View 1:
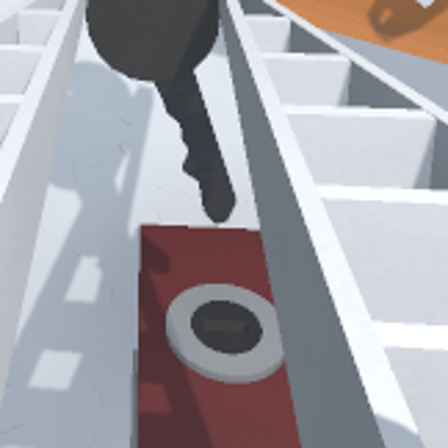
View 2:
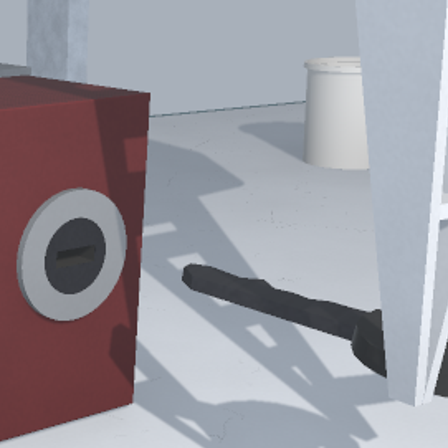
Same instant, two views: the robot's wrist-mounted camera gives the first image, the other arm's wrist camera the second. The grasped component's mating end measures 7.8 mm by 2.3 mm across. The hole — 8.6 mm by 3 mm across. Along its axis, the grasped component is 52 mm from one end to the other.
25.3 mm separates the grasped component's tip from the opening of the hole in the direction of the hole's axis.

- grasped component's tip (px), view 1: (220, 219)
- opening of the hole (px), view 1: (226, 326)
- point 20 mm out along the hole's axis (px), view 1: (230, 236)
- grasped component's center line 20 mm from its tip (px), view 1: (187, 119)
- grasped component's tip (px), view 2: (186, 271)
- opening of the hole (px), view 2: (75, 256)
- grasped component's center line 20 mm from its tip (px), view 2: (304, 308)
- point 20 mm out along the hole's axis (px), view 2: (152, 282)
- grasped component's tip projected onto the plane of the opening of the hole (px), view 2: (85, 239)
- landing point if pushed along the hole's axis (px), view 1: (216, 336)
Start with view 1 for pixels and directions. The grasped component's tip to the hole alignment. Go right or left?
right
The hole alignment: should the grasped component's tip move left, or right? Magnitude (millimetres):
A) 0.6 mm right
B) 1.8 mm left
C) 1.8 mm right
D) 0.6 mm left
C
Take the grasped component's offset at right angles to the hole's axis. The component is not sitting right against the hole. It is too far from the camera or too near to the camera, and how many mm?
Too near to the camera, by 3.0 mm.
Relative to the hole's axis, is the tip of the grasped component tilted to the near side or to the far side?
near side
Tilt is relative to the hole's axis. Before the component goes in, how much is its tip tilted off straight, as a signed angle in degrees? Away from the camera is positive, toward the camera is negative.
-5°
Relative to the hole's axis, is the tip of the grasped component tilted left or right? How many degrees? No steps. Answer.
20° right
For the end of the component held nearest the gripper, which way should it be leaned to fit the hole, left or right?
right
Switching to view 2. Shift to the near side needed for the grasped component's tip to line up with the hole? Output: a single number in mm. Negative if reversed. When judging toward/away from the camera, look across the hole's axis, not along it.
1.0
